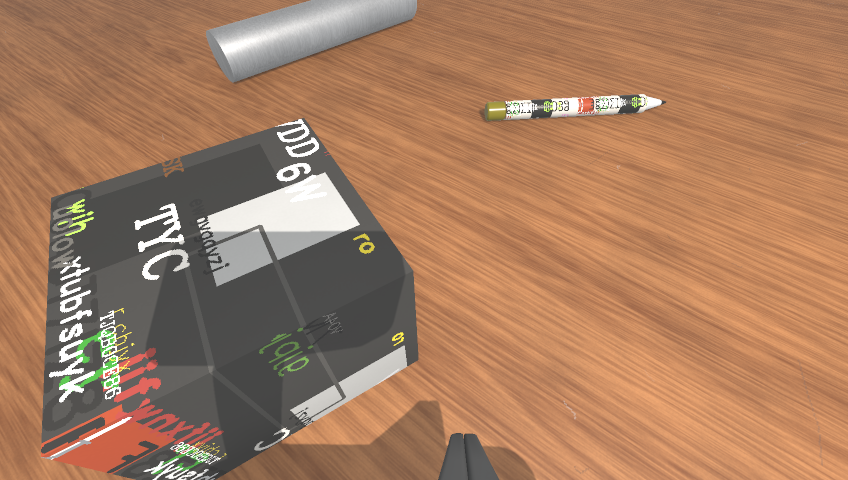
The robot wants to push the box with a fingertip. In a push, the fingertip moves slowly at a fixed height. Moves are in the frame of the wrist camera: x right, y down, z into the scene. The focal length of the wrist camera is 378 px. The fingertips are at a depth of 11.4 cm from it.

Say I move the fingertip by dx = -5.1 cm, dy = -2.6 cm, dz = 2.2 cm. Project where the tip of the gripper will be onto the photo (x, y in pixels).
(315, 336)

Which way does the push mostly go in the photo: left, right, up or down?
left

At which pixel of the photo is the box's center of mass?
(253, 287)

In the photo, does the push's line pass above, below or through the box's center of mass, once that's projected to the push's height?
Through it

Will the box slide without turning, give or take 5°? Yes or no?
Yes
